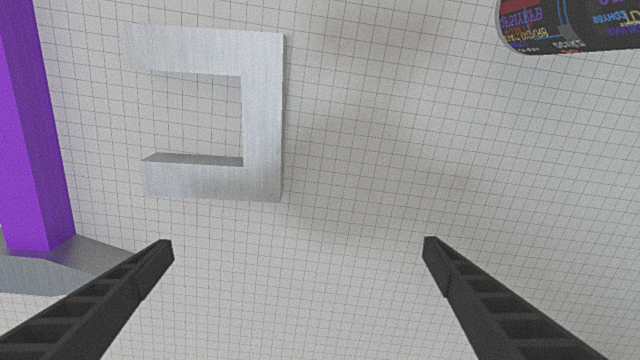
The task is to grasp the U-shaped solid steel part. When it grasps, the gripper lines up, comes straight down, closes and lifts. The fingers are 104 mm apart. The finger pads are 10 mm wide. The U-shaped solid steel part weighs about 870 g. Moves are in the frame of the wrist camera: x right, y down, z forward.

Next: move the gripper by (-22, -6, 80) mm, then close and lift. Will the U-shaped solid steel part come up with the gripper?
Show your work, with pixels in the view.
Open fingertips: (198, 213) and (349, 211)
Their height above the table: 13 mm
Way in: clear.
Between the pads: nothing. They close 6 mm to the side of it.
Answer: No

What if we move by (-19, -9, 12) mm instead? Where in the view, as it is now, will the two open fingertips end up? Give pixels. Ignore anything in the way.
(144, 223) and (372, 221)

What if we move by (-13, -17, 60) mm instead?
(199, 198) and (368, 196)

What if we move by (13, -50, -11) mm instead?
(193, 124) and (467, 120)

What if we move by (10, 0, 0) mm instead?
(196, 249) and (445, 246)
